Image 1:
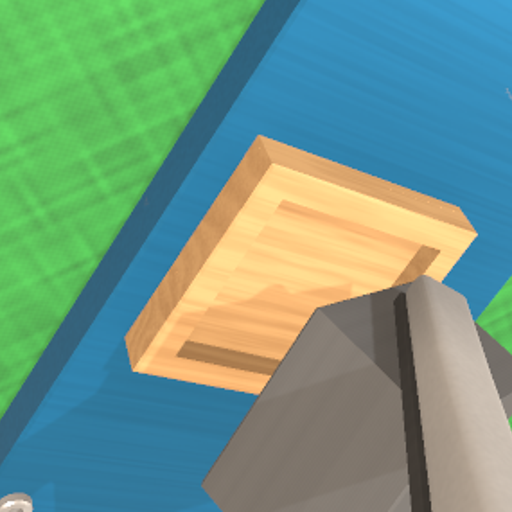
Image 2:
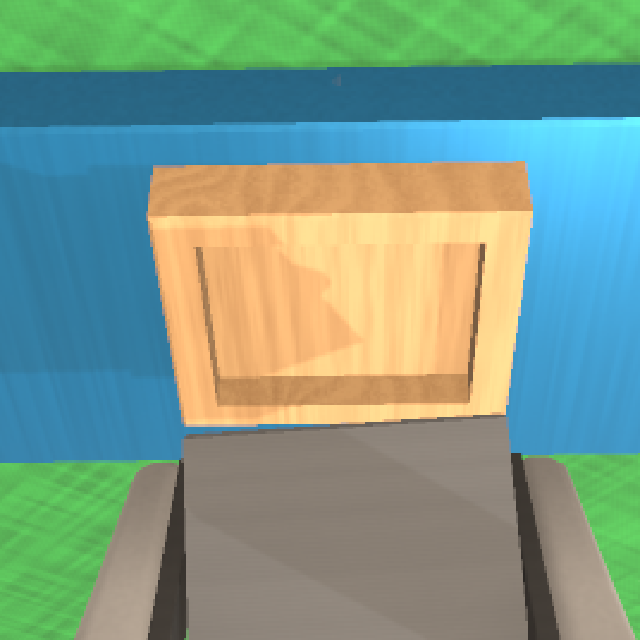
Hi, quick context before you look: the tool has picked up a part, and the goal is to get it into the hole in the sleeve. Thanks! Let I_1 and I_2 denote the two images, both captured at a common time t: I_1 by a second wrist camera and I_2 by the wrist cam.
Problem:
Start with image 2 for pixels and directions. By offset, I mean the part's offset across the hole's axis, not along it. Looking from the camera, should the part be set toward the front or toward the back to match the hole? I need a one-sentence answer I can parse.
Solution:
It should be set toward the back.

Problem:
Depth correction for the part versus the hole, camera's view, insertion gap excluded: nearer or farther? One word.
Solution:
farther

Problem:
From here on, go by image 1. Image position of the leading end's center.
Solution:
(319, 373)

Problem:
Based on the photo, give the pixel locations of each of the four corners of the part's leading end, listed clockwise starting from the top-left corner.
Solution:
(316, 306), (424, 276), (322, 425), (199, 483)

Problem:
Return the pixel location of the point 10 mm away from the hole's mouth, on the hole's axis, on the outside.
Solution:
(334, 351)

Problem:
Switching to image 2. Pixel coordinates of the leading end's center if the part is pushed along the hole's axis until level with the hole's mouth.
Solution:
(342, 304)

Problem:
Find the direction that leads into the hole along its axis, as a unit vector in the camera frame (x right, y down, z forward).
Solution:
[-0.01, -0.69, 0.72]

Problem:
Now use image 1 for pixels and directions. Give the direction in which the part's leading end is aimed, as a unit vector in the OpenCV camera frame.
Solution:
[-0.69, -0.57, 0.44]

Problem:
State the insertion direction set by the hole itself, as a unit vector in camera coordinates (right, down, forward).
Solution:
[-0.34, -0.52, 0.79]

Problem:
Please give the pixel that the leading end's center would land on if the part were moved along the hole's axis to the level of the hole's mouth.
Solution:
(286, 295)

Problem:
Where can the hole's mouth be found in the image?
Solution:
(311, 302)

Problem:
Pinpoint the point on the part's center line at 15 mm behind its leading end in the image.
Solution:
(400, 456)

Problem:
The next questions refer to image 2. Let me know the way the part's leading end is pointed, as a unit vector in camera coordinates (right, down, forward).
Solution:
[-0.06, -0.95, 0.31]

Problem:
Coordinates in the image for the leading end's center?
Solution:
(343, 430)

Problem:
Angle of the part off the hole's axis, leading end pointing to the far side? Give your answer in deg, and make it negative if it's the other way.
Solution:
-28.6

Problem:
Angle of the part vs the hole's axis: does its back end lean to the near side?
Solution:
no

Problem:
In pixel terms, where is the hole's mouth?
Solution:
(342, 330)

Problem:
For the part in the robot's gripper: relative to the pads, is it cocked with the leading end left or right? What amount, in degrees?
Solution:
left, 2.9°

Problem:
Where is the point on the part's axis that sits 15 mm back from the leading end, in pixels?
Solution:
(354, 594)

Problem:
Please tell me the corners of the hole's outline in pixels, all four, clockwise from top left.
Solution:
(194, 247), (486, 242), (470, 403), (217, 406)

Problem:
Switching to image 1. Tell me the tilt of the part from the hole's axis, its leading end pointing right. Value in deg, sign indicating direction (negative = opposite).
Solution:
-20.3

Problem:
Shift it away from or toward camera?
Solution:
Away

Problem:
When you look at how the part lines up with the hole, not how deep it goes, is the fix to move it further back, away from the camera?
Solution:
Yes

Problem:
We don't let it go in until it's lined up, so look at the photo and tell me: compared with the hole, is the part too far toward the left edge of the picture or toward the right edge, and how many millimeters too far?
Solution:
Toward the left edge, 3.0 mm

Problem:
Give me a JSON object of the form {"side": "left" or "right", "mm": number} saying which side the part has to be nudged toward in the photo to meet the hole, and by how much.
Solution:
{"side": "right", "mm": 3.0}
